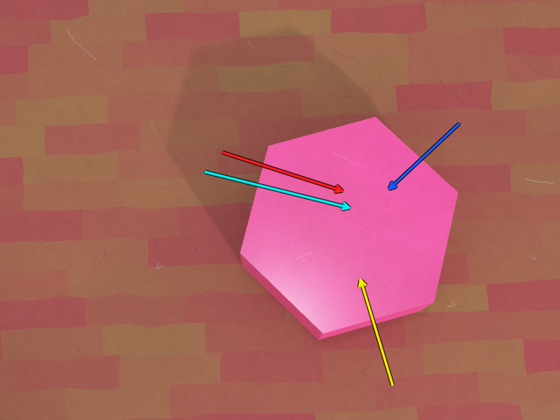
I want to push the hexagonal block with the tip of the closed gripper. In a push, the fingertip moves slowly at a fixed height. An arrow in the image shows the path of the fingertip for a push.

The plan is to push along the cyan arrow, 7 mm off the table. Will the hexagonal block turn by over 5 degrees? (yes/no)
yes

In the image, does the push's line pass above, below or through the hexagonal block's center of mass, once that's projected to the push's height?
Above it

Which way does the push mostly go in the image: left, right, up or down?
right

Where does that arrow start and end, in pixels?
From (205, 172) to (349, 207)
